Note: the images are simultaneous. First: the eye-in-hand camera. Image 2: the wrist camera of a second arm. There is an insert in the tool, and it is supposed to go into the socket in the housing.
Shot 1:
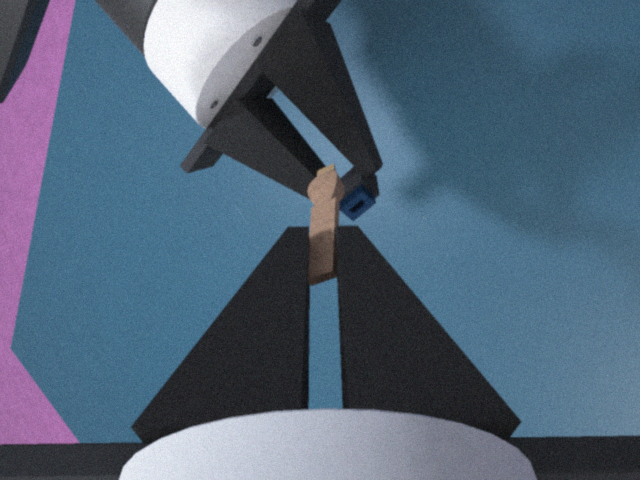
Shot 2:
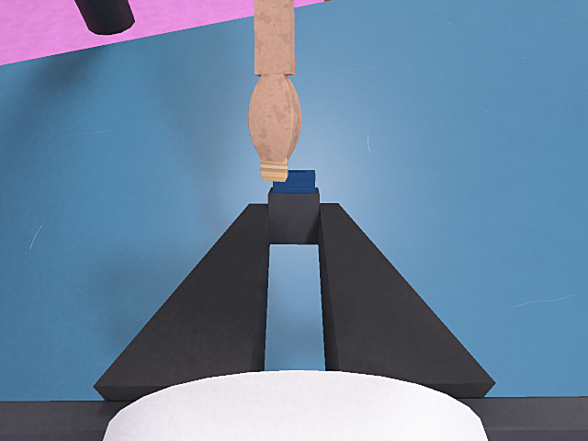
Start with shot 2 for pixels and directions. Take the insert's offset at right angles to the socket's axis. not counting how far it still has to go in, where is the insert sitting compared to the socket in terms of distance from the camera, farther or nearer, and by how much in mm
nearer, 23 mm
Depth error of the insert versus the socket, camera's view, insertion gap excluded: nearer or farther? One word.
nearer
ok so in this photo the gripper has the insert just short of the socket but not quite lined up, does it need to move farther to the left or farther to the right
farther to the right
